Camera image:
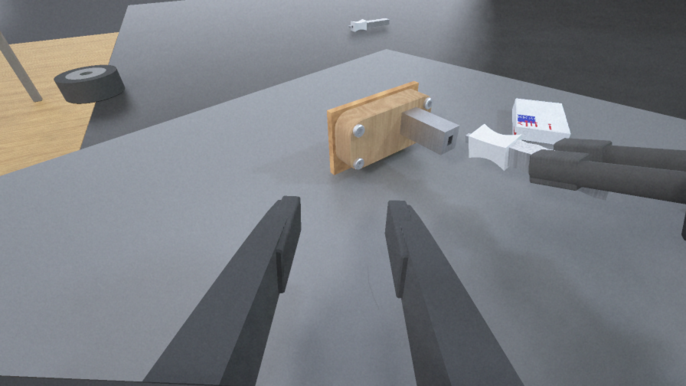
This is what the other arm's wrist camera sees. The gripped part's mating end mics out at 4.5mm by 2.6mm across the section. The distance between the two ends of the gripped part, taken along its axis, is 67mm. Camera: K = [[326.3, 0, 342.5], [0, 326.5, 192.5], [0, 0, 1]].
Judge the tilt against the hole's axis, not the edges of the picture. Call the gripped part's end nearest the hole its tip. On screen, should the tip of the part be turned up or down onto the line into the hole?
up

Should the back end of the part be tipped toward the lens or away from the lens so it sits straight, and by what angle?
Away from the lens, 4°

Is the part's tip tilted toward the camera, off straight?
No.

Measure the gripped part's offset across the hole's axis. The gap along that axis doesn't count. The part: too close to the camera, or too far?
Too far

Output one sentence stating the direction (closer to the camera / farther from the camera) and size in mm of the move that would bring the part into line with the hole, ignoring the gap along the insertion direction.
Move it 5.9 mm closer to the camera.

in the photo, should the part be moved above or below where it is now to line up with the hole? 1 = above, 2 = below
2

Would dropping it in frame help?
Yes
